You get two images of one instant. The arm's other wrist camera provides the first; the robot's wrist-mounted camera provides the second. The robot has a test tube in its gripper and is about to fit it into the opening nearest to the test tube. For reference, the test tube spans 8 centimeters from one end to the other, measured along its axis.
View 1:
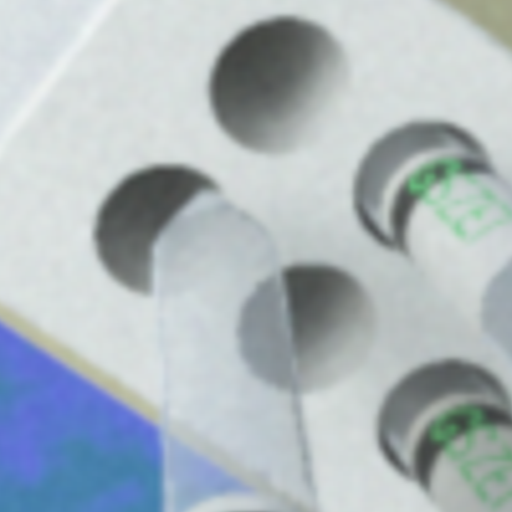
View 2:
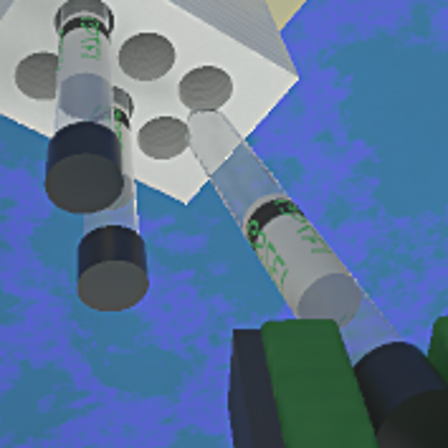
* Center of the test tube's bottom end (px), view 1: (209, 203)
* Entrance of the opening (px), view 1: (164, 230)
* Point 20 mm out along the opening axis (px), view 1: (229, 335)
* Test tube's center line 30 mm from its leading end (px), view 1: (236, 452)
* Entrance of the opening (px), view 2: (205, 89)
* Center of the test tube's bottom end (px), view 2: (194, 113)
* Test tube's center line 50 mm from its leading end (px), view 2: (299, 261)
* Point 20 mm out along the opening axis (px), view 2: (221, 154)
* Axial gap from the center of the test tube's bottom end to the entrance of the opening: 3.1 mm
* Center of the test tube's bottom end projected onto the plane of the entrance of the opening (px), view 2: (192, 103)
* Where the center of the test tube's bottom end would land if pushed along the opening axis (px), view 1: (199, 189)
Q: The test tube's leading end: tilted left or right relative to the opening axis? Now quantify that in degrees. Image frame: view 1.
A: Right, 10°
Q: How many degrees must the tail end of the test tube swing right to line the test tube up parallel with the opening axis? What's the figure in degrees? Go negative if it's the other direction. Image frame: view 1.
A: 10
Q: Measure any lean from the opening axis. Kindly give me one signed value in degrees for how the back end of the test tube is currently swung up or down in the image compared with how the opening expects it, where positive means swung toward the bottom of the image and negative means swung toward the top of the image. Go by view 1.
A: +11°
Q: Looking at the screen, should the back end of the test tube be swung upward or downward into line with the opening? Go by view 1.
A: upward
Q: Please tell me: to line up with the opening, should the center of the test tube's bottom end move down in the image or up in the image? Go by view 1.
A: Down
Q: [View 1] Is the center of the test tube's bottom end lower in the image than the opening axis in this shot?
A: No
